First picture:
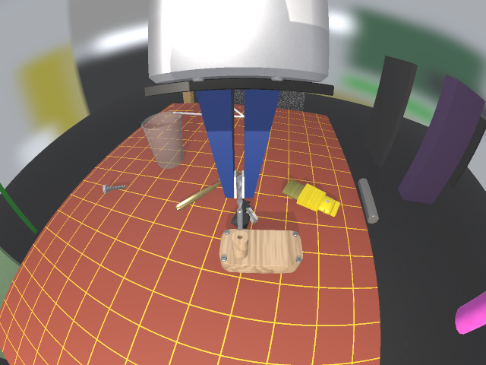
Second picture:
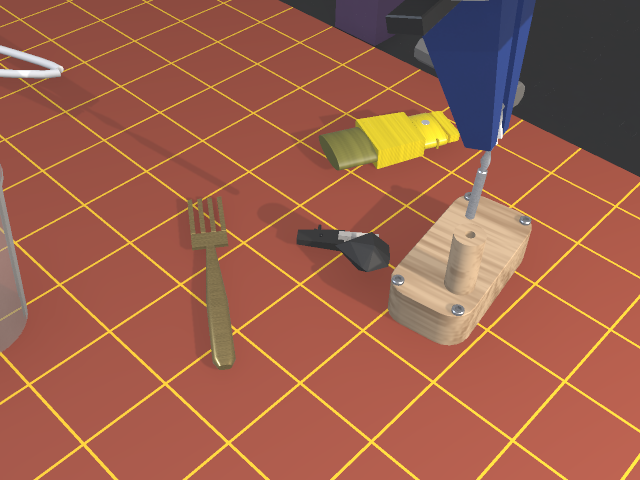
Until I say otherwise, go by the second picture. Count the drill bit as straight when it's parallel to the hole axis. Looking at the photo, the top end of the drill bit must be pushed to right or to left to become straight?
left

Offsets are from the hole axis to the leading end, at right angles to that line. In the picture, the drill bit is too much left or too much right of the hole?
Too much left

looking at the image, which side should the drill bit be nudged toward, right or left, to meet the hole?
right

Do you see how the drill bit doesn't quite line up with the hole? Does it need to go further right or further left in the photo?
It needs to go further right.
